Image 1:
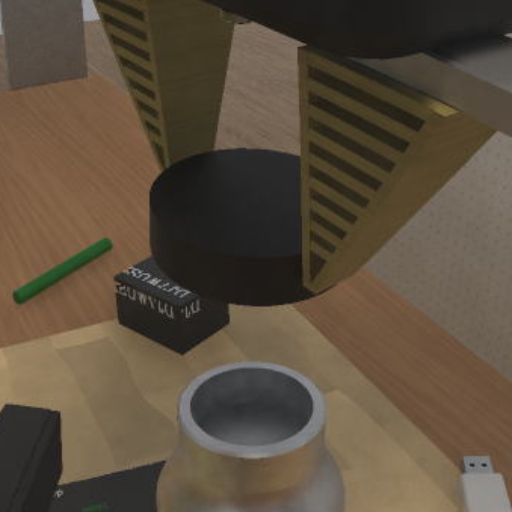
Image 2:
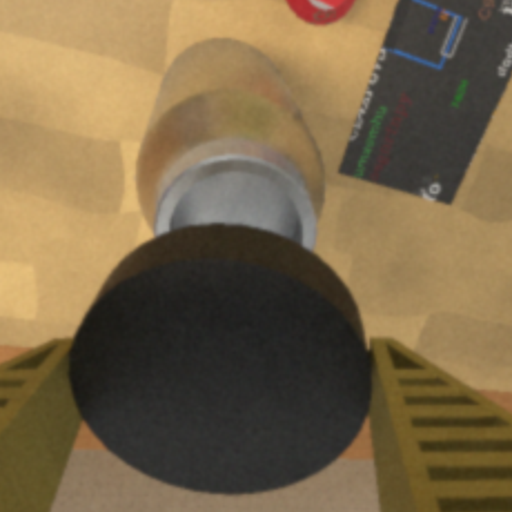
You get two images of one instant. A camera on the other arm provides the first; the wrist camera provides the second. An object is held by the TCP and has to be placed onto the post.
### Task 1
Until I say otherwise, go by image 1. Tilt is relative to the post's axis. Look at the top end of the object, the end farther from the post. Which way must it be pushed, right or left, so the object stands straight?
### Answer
Left

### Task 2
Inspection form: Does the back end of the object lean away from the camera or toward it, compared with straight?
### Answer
The back end leans 6° toward the camera.

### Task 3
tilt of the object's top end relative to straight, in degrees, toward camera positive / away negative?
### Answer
+6°

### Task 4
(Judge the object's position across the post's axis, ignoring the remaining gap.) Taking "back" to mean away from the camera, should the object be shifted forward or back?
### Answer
back
